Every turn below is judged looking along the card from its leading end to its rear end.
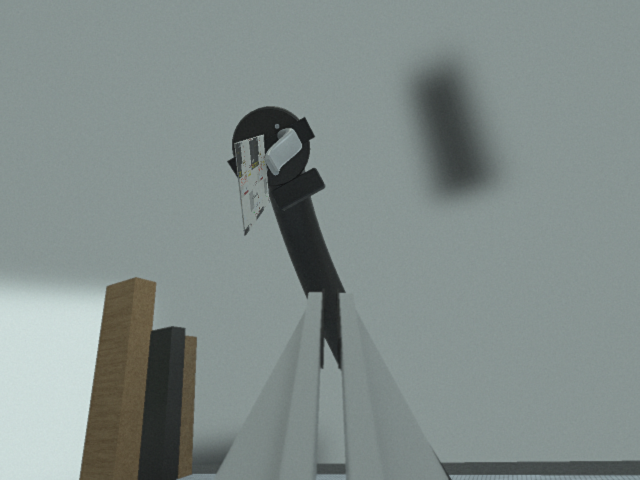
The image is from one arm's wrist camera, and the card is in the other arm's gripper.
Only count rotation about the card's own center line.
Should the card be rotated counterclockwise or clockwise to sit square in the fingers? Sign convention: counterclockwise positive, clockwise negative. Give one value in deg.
26
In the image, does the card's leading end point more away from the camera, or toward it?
Toward
